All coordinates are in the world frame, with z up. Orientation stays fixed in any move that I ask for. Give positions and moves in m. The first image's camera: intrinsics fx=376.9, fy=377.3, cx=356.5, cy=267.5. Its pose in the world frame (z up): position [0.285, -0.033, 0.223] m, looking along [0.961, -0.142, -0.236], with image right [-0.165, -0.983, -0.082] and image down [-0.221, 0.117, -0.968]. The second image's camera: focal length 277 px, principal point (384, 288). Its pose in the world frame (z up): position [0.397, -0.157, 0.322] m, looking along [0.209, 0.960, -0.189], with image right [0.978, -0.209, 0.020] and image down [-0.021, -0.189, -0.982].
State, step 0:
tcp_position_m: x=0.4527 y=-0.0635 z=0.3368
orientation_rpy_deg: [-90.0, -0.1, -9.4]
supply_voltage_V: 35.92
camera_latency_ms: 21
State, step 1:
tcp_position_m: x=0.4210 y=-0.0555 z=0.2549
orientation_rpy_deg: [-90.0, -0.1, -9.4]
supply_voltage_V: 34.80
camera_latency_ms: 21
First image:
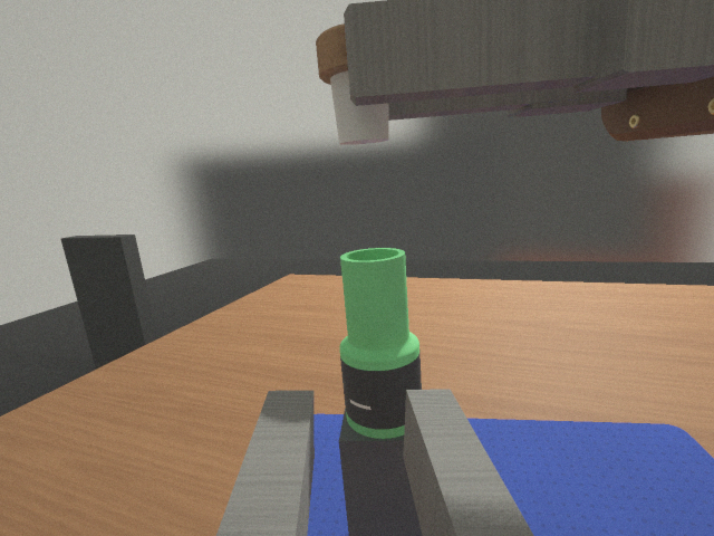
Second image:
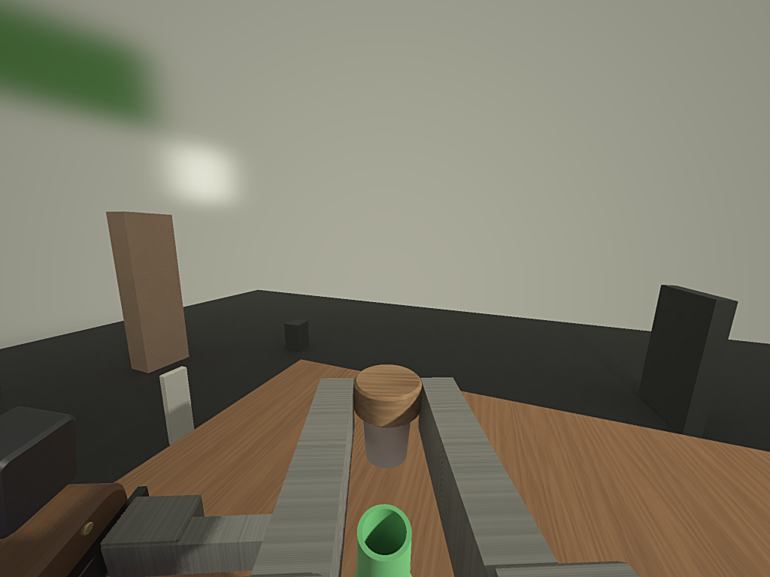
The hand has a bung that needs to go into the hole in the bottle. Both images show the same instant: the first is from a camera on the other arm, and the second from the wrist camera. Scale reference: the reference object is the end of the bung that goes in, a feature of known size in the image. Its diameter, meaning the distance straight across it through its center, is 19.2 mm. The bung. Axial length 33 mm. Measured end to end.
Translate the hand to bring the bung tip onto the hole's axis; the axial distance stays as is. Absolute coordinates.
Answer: x=0.4210 y=-0.0556 z=0.2549

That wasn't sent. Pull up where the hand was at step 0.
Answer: x=0.4527 y=-0.0635 z=0.3368

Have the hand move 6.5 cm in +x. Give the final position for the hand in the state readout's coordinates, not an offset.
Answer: x=0.4860 y=-0.0555 z=0.2549
